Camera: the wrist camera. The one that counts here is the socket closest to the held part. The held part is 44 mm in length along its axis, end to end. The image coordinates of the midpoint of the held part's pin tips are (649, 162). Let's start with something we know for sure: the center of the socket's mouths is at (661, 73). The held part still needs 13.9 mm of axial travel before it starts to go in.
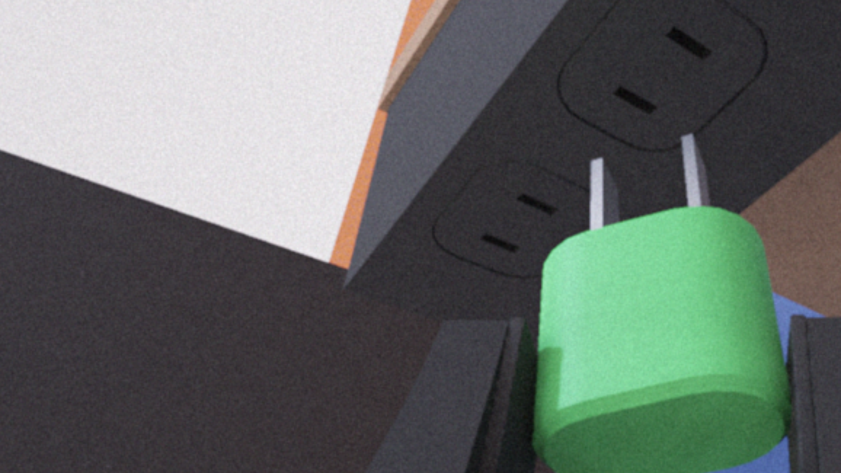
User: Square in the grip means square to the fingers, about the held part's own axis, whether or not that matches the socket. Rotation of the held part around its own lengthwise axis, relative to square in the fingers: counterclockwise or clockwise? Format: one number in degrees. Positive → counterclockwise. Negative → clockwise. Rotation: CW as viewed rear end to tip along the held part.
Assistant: 14
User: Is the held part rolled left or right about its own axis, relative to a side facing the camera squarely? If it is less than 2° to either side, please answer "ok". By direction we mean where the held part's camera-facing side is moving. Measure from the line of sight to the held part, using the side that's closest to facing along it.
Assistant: left
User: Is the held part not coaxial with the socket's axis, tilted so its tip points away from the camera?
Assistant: yes
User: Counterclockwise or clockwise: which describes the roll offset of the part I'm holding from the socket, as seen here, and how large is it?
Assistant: Clockwise, 35°.
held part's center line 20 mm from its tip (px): (655, 271)
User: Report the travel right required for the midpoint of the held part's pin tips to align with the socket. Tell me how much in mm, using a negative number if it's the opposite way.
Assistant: 2.2
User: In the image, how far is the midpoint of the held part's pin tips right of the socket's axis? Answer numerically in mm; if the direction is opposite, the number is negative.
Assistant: -2.2
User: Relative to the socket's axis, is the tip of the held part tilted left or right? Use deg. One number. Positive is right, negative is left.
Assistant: -1
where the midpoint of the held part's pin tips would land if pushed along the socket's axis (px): (647, 95)
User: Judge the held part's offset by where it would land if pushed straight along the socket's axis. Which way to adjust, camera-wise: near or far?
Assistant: Near.
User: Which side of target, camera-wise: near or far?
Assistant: Far.
